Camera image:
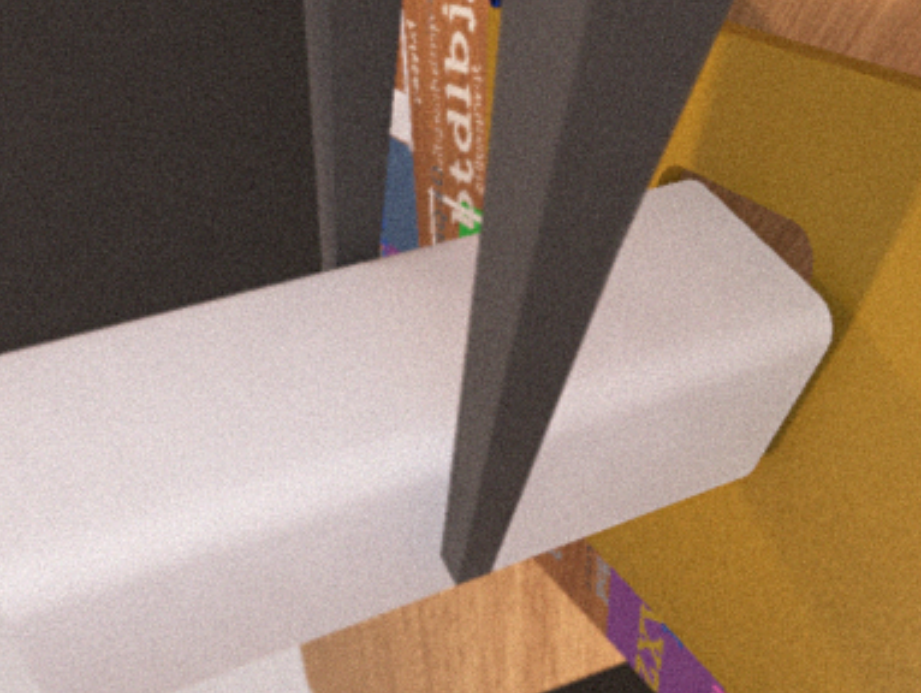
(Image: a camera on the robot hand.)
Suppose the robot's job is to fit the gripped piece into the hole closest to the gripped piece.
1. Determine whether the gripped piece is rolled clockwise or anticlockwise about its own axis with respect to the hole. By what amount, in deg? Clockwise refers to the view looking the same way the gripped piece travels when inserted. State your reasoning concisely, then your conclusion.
Across its tip, its midline runs from [646, 263] to [787, 414]
Matched to the hole, that would run from [640, 290] to [798, 385]
So it's rolled about 16° clockwise
=> Clockwise, 16°
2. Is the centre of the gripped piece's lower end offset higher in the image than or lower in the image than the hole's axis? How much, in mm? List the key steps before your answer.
Tip at [712, 334], hole at [713, 305]
Gap along the axis ≈ 4.0 mm
Pushed straight in, it lands at [733, 328]
Its miss has a component of 27.5 px toward the bottom of the picture
Scale that way ≈ 6.11 px/mm
Offset = 27.5 / 6.11 = 4.5 mm
=> Lower, 4.5 mm
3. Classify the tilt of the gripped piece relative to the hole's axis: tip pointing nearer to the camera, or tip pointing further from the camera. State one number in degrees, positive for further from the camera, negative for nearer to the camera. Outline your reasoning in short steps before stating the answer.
If it were straight, the gripped piece would be seen about 54° from end-on
It's seen about 51° from end-on
Its rear end leans 54 - 51 = 3° nearer to the camera, so its tip points further from the camera
=> 3
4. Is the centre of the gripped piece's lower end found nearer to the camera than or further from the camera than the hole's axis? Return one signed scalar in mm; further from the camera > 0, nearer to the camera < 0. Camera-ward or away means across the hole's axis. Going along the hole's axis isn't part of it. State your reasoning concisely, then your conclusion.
Tip at [712, 334], hole at [713, 305]
Gap along the axis ≈ 4.0 mm
Pushed straight in, it lands at [733, 328]
Its miss has a component of 14.3 px nearer to the camera
Scale that way ≈ 3.91 px/mm
Offset = 14.3 / 3.91 = 3.7 mm
=> -3.7
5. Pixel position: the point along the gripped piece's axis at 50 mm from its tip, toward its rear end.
[442, 420]
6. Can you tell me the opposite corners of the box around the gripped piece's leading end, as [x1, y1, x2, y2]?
[616, 165, 845, 490]
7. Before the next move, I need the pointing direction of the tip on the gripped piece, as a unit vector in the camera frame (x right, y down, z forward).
[0.90, -0.32, 0.30]
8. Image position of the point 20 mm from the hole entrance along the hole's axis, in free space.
[610, 334]
